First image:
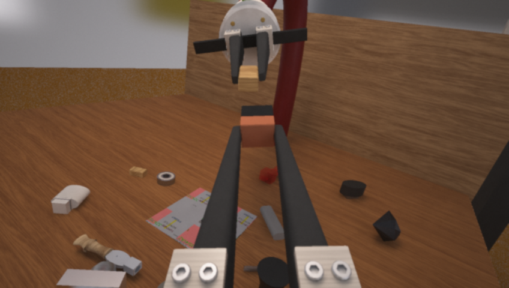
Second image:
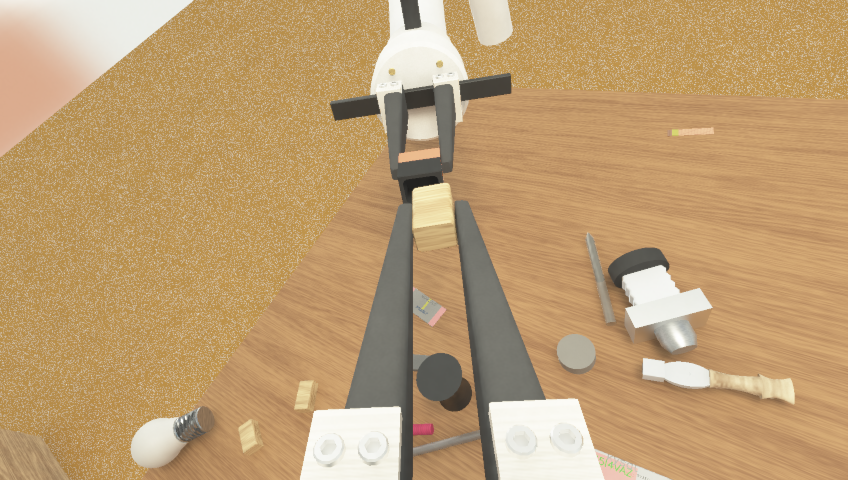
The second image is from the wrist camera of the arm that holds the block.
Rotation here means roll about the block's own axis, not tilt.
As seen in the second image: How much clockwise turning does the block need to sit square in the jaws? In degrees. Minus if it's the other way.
+8

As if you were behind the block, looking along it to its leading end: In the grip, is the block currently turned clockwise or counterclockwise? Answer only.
counterclockwise

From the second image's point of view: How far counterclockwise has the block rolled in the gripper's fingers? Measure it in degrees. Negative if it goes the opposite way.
+8
